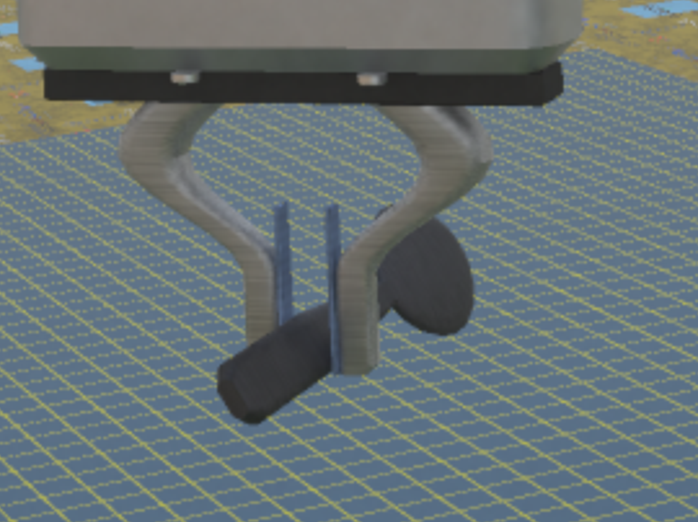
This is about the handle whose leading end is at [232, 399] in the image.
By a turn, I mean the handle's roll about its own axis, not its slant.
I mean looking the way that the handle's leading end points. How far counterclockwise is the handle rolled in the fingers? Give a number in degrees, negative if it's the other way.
-31
